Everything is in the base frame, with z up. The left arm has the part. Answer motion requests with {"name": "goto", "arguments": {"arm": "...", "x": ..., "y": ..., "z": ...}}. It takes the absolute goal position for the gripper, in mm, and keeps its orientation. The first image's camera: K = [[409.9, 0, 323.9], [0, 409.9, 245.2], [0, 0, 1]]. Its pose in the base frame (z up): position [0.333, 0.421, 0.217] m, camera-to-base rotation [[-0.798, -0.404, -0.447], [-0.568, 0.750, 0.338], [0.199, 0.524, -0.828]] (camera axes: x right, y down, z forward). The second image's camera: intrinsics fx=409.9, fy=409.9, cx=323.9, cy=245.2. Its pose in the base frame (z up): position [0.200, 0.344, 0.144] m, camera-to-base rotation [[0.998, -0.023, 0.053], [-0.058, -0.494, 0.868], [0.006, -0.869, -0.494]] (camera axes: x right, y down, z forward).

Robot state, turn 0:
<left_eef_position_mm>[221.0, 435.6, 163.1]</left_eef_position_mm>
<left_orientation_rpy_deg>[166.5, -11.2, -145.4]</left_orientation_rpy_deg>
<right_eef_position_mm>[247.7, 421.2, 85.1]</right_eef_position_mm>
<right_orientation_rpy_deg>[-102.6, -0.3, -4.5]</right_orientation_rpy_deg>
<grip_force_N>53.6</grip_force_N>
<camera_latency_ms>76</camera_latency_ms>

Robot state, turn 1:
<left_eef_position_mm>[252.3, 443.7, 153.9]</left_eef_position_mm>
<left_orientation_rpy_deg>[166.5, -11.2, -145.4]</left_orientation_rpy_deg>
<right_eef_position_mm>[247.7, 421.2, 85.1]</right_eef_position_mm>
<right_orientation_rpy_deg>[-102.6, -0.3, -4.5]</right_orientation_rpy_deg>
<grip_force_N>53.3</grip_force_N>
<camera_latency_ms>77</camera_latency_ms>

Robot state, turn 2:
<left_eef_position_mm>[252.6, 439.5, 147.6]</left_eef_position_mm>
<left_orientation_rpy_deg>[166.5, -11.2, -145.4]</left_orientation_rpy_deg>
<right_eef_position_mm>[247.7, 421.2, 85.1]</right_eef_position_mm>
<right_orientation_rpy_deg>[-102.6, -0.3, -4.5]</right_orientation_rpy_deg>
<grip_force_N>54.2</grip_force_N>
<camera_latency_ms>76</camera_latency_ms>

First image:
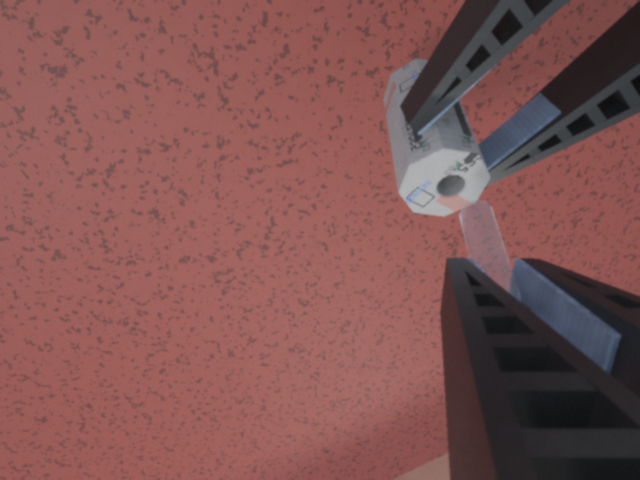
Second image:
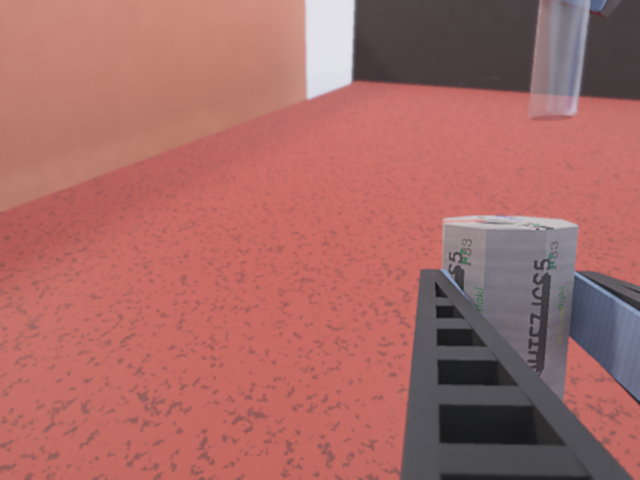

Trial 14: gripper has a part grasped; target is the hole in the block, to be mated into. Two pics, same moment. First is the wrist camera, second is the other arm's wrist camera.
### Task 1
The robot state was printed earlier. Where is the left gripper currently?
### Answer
[252.6, 439.5, 147.6]
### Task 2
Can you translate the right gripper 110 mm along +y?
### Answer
{"name": "goto", "arguments": {"arm": "right", "x": 247.7, "y": 531.2, "z": 85.1}}
